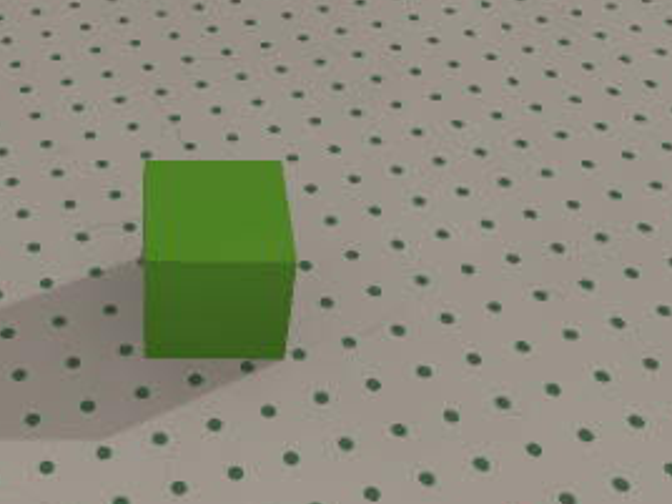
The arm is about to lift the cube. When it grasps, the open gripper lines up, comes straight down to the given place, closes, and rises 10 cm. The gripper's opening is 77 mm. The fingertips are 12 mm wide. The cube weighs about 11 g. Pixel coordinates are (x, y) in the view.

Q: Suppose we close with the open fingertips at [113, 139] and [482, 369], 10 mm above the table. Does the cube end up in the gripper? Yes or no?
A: No
